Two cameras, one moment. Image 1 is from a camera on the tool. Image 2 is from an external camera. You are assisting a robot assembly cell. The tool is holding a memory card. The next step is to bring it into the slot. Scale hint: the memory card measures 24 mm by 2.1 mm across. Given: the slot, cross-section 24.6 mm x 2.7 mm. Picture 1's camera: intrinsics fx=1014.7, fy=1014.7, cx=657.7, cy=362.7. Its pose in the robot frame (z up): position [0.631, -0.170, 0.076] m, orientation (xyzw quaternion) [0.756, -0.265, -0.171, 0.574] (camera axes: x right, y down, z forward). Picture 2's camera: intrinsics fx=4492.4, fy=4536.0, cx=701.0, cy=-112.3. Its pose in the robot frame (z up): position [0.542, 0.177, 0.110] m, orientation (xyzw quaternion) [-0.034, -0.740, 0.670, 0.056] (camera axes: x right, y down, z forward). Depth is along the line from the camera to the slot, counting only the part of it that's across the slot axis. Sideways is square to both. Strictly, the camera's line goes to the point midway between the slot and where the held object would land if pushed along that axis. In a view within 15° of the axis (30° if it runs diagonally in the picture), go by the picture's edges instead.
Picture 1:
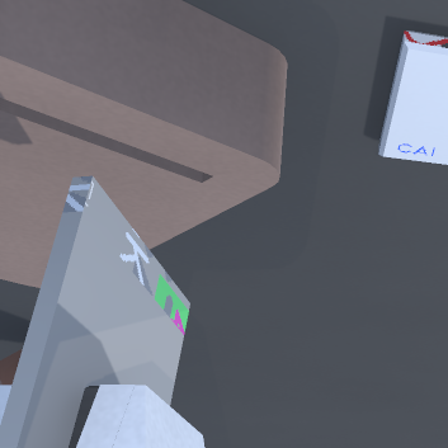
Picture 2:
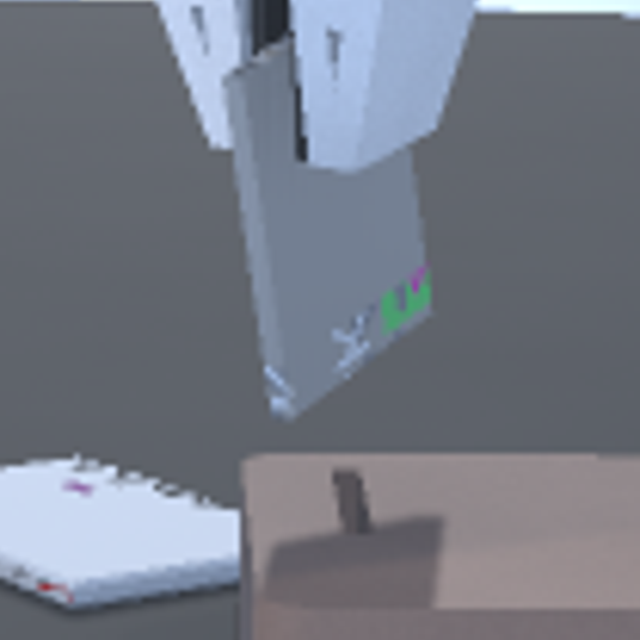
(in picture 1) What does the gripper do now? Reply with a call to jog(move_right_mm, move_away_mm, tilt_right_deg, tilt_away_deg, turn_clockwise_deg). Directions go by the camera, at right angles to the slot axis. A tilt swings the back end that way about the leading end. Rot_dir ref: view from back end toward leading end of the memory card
jog(-4.2, -2.1, 6, 13, -36)
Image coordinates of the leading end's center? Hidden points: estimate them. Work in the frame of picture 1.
(137, 244)
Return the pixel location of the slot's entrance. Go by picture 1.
(107, 143)
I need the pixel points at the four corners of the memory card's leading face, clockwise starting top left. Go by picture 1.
(73, 175), (93, 174), (190, 302), (173, 303)
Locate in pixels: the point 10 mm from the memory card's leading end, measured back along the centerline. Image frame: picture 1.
(119, 316)
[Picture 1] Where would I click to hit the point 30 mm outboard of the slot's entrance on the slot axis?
(76, 395)
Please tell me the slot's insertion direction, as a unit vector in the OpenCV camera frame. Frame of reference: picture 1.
[-0.05, -0.96, 0.28]
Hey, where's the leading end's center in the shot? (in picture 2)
(354, 365)
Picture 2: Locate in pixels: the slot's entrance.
(351, 499)
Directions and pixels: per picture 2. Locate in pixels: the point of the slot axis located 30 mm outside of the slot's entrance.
(361, 165)
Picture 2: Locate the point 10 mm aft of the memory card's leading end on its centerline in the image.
(339, 262)
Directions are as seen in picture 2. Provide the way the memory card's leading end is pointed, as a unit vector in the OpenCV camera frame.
[0.11, 0.95, 0.29]
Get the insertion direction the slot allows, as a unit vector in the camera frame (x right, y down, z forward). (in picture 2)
[-0.04, 0.99, 0.10]
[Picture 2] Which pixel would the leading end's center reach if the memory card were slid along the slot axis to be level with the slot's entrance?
(350, 487)
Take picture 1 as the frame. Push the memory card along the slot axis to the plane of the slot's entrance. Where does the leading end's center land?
(146, 158)
